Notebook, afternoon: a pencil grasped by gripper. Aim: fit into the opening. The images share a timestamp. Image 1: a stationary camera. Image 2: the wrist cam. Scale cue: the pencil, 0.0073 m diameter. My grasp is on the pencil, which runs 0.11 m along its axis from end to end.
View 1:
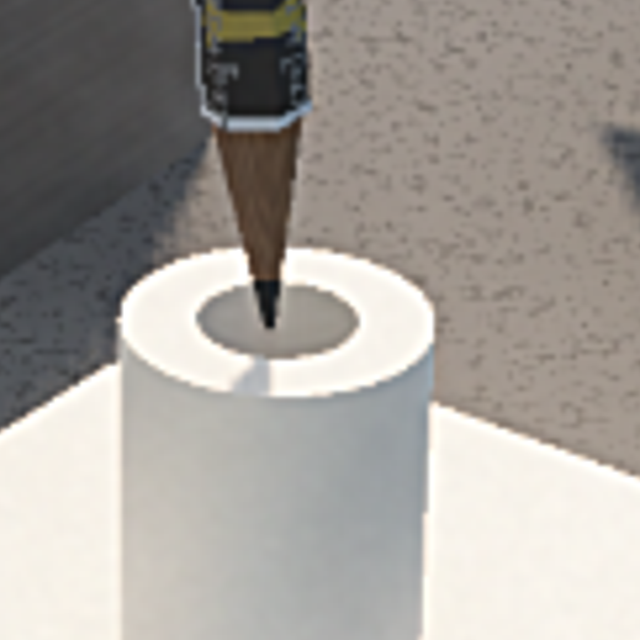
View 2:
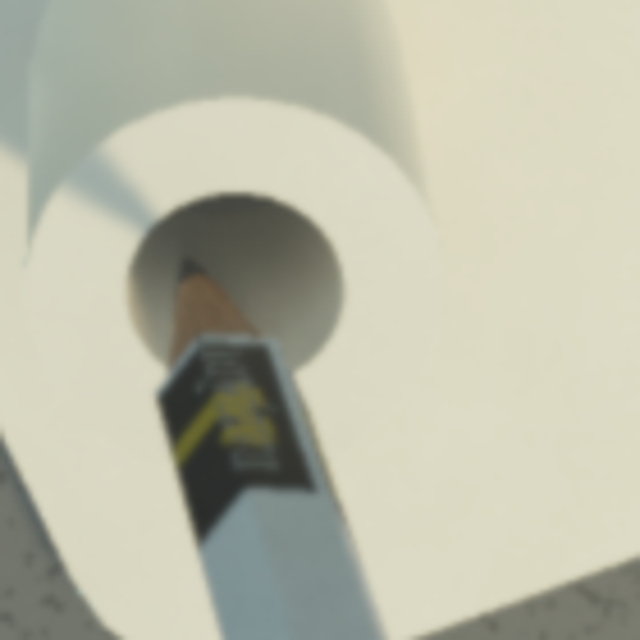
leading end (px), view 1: (269,327)
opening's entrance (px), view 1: (277,319)
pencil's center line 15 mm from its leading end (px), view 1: (256,119)
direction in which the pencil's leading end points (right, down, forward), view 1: [0.05, 0.90, 0.43]
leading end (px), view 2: (188,263)
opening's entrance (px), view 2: (234,291)
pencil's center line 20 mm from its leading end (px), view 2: (243,439)
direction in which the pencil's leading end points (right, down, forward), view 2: [-0.06, -0.29, 0.96]
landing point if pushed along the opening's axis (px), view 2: (187,254)
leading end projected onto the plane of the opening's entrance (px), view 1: (269,341)

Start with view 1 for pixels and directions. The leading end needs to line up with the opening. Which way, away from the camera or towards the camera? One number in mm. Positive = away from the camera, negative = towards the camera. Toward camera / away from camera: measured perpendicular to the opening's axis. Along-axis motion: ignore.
+3

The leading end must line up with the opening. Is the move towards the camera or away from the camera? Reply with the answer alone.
away

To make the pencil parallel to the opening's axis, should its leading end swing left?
yes

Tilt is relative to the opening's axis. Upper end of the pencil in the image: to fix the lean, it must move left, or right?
right

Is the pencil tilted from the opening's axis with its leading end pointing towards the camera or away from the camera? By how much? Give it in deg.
4° towards

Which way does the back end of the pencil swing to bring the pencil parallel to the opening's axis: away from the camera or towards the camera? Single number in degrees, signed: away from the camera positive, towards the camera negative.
-4

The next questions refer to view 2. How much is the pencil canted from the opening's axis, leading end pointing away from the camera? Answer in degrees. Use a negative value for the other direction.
+1
